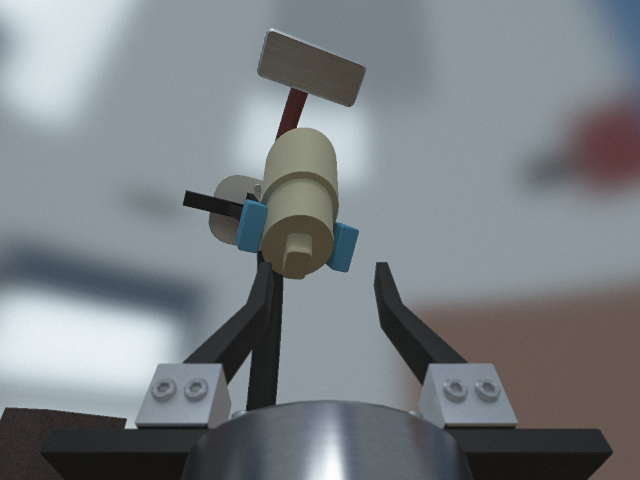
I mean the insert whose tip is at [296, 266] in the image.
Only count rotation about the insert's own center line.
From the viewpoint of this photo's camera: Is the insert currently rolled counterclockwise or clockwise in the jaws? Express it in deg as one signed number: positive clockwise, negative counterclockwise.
-10
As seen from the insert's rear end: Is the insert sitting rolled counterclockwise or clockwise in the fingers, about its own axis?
Clockwise
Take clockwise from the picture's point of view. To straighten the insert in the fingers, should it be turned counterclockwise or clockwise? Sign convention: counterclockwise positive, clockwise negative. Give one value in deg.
-10
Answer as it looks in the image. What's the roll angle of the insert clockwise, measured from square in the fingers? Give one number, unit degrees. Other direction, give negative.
-10
